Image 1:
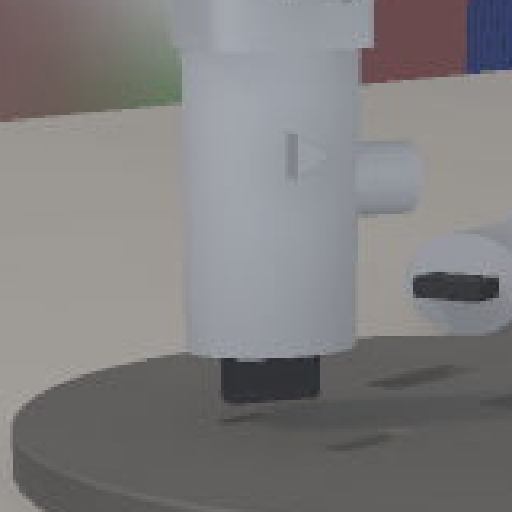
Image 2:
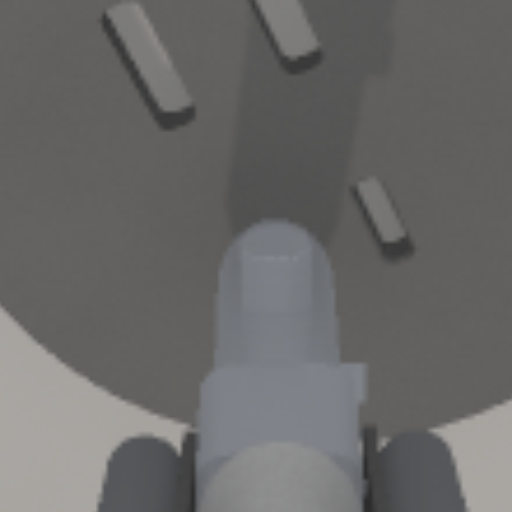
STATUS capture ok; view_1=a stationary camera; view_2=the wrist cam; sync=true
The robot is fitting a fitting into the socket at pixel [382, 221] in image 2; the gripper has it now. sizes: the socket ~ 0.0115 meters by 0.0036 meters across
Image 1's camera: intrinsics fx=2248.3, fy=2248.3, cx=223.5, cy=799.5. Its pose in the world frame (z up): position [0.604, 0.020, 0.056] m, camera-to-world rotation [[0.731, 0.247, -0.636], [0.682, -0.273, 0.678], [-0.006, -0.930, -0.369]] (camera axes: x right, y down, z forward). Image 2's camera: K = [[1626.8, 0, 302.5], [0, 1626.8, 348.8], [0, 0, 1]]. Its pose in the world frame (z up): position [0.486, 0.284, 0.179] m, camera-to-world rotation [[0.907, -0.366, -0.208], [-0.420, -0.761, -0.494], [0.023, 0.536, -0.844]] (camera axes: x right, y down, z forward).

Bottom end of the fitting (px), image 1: (270, 399)
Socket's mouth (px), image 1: (365, 439)
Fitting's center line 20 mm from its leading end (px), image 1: (271, 204)
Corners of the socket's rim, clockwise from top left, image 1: (315, 446), (387, 427), (414, 432), (342, 451)
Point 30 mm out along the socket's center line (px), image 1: (370, 133)
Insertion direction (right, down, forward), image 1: [0.01, 0.93, 0.37]
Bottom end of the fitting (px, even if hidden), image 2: (275, 266)
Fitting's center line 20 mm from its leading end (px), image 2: (277, 355)
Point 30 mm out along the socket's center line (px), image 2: (400, 355)
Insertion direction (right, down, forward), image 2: [-0.02, -0.54, 0.84]
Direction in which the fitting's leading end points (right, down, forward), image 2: [-0.02, -0.54, 0.84]
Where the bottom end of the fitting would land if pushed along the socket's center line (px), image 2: (275, 258)
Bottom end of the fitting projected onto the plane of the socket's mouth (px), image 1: (270, 418)

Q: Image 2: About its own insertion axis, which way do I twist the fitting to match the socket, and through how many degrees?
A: Counterclockwise, through 25 degrees.

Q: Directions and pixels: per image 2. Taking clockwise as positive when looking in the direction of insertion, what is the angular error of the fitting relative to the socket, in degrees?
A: 25°

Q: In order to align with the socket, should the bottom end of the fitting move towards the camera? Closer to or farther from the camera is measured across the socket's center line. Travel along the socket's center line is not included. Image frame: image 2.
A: Yes

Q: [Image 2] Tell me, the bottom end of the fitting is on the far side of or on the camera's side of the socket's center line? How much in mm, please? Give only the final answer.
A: 3.9 mm to the far side

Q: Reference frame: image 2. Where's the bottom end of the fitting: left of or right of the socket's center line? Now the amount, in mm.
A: 13.3 mm left

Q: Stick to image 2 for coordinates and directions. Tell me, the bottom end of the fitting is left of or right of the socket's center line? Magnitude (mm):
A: 13.3 mm left

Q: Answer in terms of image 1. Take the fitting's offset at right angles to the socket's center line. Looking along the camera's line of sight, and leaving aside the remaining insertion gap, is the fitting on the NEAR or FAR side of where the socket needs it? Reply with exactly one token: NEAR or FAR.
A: FAR

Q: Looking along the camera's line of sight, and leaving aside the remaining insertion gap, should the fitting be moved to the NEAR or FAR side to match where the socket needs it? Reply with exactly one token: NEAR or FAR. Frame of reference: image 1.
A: NEAR
